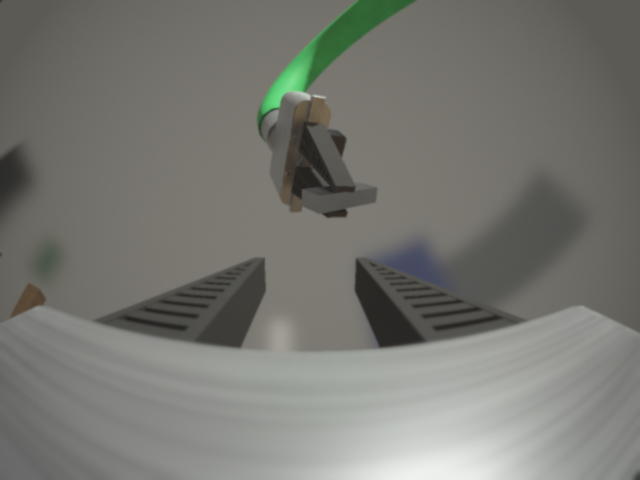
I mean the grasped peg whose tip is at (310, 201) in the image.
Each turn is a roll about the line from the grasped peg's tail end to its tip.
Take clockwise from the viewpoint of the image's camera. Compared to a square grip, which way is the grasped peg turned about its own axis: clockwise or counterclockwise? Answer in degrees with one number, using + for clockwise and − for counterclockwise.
-16.1
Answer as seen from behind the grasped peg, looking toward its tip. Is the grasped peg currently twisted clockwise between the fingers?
Yes
